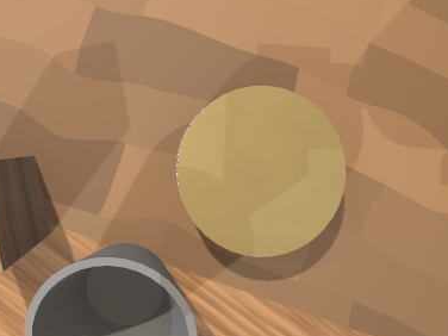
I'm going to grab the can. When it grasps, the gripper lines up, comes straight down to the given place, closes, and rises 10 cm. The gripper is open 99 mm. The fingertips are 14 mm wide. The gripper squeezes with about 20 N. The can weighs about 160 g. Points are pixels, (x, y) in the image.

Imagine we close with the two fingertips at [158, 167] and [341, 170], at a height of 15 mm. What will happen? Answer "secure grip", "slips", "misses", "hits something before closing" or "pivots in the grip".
secure grip
